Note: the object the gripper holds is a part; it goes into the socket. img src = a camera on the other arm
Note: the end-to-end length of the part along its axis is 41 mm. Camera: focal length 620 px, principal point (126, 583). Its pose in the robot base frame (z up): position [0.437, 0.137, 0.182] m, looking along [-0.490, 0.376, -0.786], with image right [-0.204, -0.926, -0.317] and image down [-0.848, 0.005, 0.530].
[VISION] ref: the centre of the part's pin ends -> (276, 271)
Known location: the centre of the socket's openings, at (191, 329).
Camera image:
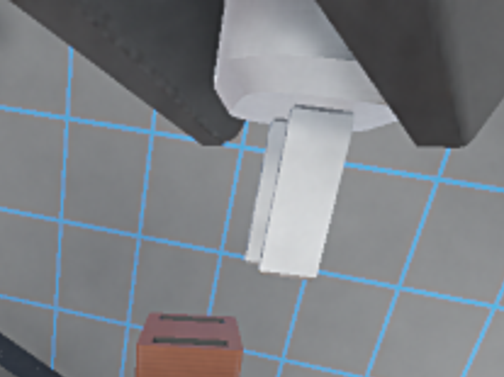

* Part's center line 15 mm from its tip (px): (309, 116)
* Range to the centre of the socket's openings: 7.6 cm
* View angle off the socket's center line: 79°
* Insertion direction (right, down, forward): [-0.03, 0.84, 0.55]
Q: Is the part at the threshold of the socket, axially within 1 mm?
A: No
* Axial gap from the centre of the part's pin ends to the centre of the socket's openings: 5.3 mm
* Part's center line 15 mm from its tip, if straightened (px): (299, 115)
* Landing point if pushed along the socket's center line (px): (269, 318)
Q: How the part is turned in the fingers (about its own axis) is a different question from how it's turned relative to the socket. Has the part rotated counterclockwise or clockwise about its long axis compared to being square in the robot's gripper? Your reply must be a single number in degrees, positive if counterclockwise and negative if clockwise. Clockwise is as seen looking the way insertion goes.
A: -29
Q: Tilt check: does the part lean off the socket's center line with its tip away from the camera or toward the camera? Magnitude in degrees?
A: Toward, 1°
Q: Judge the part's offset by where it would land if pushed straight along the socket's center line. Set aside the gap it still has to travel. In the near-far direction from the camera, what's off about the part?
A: It's too far from the camera.
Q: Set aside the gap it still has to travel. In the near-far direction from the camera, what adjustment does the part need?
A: Move it nearer the camera.
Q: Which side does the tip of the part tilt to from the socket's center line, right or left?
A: Left
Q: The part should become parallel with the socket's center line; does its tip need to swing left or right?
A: Right
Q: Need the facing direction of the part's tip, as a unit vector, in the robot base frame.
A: [-0.95, 0.30, 0.06]
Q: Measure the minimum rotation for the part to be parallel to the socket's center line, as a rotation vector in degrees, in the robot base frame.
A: [0, -2, 4]
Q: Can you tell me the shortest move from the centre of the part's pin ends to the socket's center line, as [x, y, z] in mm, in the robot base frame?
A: [2.0, 7.1, 11.6]
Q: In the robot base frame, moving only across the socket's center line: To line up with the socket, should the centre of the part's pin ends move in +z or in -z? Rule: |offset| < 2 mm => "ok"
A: +z
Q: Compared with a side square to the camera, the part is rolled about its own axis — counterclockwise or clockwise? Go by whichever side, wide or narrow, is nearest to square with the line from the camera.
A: Counterclockwise
